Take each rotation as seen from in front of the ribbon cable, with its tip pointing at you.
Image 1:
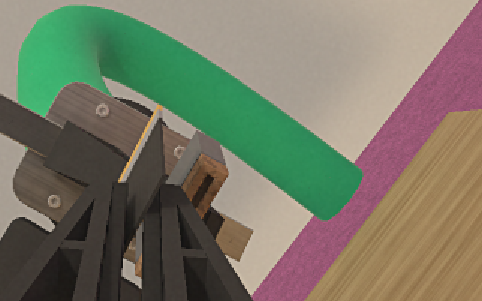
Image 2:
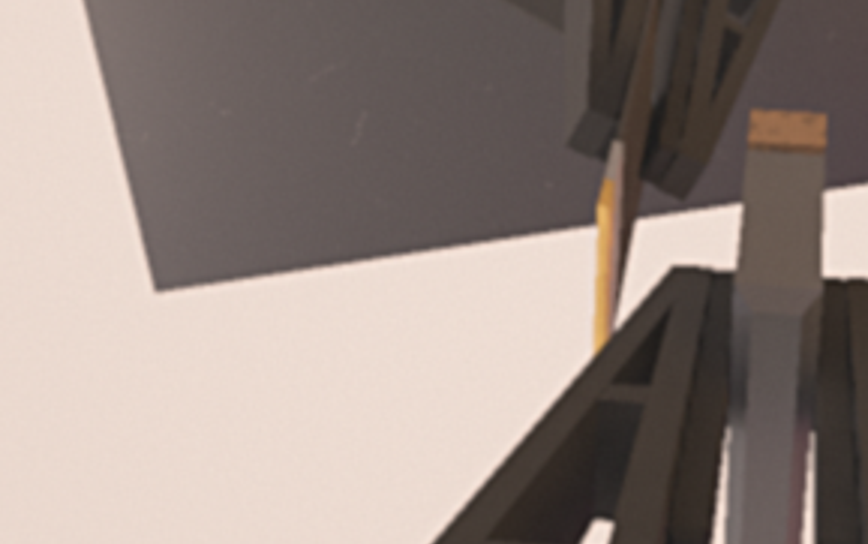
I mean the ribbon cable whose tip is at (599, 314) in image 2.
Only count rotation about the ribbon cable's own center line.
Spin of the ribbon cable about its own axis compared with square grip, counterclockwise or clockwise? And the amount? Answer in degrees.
counterclockwise, 24 deg
